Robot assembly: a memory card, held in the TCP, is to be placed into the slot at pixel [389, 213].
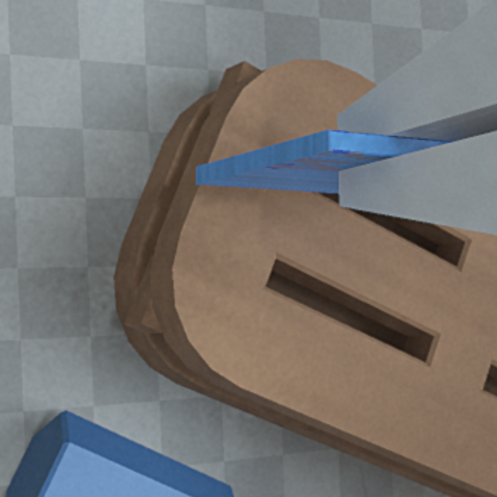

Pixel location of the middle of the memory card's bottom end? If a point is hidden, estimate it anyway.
x=287, y=181
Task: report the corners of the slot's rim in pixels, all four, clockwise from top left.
x=314, y=157, x=467, y=241, x=459, y=266, x=304, y=184
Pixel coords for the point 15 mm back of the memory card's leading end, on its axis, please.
x=349, y=168
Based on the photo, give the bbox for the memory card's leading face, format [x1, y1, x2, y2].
[195, 166, 371, 195]
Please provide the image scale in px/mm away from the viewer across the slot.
6.4
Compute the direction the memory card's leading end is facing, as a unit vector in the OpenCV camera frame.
[-0.55, 0.03, 0.84]
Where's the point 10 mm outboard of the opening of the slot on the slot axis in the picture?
x=432, y=206
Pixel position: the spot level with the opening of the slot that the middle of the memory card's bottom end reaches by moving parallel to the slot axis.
x=274, y=185
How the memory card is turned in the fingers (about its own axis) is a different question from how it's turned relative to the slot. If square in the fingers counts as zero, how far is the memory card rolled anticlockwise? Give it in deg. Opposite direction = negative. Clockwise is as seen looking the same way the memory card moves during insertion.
-1
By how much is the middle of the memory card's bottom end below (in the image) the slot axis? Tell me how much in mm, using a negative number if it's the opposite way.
-6.6
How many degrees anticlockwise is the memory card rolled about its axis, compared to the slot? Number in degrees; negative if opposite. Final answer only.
23
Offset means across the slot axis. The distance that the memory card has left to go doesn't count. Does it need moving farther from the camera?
Yes.
